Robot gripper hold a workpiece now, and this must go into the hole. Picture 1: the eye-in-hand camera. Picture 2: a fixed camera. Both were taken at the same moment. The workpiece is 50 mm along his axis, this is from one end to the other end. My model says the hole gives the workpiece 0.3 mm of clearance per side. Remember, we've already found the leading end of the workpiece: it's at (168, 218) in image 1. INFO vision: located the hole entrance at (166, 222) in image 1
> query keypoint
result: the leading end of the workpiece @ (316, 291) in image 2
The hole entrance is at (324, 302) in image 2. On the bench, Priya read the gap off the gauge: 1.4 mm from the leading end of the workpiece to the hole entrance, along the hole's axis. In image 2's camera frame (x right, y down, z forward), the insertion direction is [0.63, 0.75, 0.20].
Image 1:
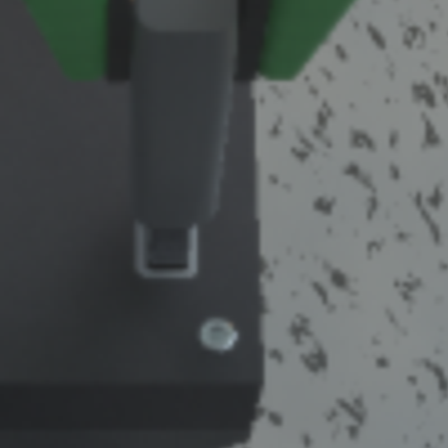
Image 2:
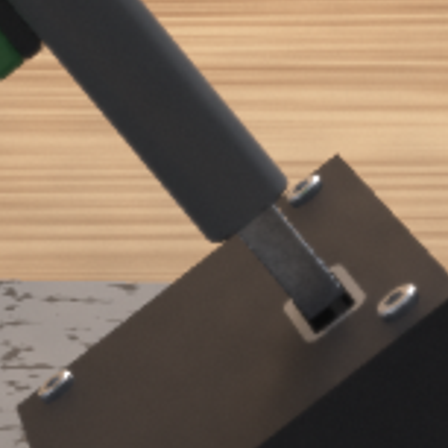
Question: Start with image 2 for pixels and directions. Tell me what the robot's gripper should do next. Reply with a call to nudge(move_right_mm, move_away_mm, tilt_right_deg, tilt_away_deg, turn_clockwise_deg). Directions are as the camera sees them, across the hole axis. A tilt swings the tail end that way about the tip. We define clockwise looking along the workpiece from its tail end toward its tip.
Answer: nudge(-0.1, 0.2, 1, 0, 0)
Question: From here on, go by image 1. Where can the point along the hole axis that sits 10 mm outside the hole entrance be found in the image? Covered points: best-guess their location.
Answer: (170, 183)
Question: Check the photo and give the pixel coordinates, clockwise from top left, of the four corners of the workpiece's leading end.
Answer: (149, 173), (186, 173), (188, 264), (150, 264)
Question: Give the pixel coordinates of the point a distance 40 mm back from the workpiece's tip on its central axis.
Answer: (181, 30)
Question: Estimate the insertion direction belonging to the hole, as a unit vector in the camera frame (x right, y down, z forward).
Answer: [0.00, 0.32, 0.95]
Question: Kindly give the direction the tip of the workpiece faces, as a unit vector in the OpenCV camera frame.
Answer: [0.01, 0.32, 0.95]
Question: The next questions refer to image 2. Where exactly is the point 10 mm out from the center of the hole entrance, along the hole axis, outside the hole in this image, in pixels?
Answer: (263, 227)
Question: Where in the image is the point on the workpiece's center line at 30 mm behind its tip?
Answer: (129, 65)
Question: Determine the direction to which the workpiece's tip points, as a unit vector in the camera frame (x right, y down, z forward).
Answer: [0.64, 0.74, 0.20]
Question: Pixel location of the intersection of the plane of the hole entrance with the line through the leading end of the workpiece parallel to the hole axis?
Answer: (325, 302)
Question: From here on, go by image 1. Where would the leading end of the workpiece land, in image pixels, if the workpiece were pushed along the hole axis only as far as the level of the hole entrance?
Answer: (167, 224)
